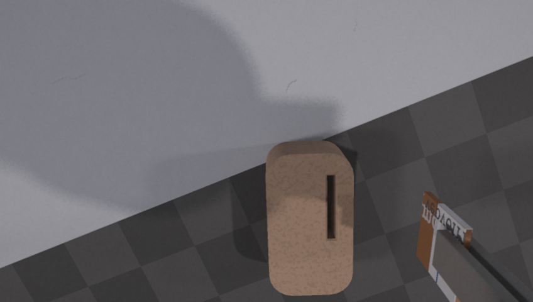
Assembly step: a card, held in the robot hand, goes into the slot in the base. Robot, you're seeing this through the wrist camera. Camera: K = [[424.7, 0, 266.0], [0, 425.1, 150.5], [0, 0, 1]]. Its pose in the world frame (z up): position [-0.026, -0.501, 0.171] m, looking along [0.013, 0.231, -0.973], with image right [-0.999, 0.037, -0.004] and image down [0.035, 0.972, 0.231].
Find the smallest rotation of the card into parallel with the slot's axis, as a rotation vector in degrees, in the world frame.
[0, 0, 0]
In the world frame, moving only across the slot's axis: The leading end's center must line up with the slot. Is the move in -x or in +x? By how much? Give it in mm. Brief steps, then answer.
Move right ≈ -31.2 mm, along [-1.00, 0.04, 0.00]
Move down in the image ≈ -2.7 mm, along [0.04, 1.00, 0.00]
x: -31.2 × -1.0 + -2.7 × 0.04 = 31.1 mm
So: +x, 31.1 mm
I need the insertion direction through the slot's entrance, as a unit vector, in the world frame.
[0.00, 0.00, -1.00]
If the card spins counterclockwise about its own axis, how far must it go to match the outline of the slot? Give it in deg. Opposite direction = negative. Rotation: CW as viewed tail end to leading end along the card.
4
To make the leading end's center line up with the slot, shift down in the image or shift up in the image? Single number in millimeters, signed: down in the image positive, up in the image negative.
-2.7
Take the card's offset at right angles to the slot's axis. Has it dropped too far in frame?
Yes
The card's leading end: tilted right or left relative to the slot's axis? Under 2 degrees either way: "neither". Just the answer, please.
neither
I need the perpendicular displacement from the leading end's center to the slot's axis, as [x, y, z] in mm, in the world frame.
[31.1, -3.9, 0.0]
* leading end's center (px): (422, 223)
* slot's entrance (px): (331, 208)
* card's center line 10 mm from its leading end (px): (433, 235)
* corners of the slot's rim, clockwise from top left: (327, 175), (335, 175), (335, 239), (327, 239)
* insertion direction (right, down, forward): [0.00, -0.23, 0.97]
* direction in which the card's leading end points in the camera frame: [0.01, -0.23, 0.97]
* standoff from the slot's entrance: 7.9 mm
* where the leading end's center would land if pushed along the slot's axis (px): (415, 215)
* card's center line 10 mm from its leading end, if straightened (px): (433, 235)
